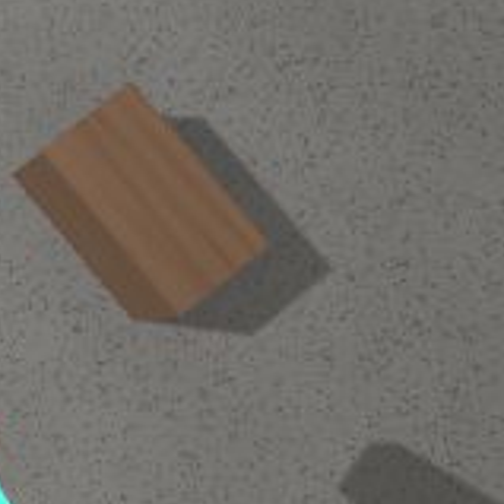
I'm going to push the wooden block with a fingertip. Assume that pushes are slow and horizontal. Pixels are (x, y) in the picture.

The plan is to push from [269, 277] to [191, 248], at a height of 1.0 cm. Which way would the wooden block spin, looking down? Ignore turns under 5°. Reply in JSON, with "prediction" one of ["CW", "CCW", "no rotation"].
{"prediction": "no rotation"}
